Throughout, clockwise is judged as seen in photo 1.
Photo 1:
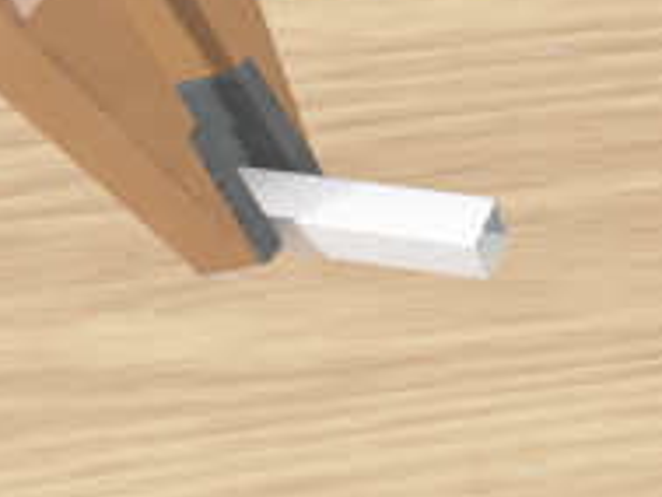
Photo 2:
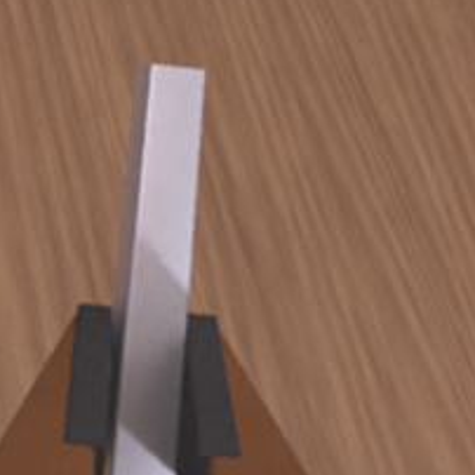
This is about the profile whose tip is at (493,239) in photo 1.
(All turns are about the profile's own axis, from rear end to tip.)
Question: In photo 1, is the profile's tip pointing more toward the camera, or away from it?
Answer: toward
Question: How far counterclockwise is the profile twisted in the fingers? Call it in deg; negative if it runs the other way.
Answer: 12
